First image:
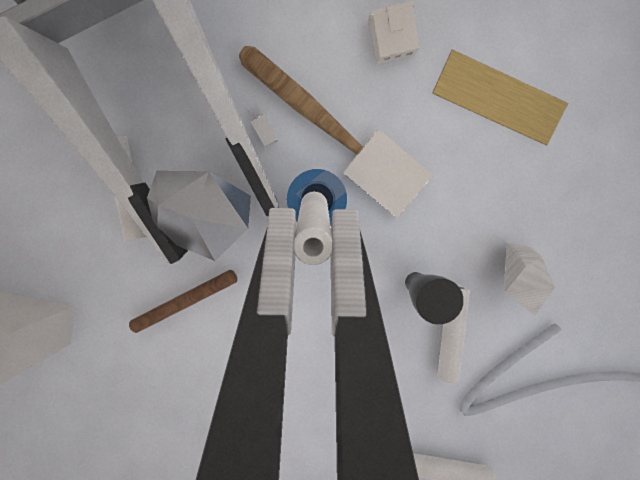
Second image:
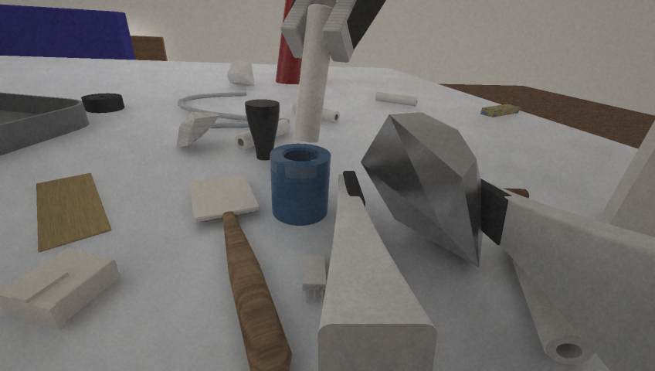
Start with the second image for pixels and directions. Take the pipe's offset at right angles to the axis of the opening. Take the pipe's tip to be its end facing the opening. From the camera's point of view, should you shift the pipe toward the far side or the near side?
The near side
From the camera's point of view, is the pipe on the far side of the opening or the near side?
The far side
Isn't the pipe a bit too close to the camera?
No
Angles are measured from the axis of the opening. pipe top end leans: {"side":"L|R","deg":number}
{"side":"R","deg":6}
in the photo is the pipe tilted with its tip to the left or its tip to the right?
left
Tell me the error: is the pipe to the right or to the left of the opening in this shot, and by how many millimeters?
To the right, 2.3 millimeters
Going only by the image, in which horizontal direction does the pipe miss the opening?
Rightward
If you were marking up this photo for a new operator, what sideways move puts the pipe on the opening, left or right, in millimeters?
Left, 2.3 mm
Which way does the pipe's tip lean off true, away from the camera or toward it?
Toward
